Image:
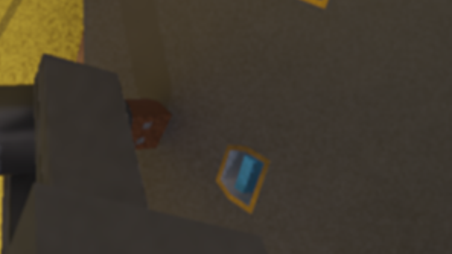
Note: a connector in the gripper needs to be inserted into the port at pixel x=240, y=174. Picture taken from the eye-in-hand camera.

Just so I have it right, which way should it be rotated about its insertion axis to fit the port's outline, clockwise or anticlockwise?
Anticlockwise
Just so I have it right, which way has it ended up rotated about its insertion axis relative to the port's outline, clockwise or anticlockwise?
Clockwise
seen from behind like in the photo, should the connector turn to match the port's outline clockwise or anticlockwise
anticlockwise
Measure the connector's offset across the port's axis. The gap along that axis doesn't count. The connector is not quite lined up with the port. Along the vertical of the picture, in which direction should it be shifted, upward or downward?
Downward
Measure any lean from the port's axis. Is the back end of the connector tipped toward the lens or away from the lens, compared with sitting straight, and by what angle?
Toward the lens, 1.8°
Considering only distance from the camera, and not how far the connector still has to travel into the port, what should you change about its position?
Move it closer to the camera
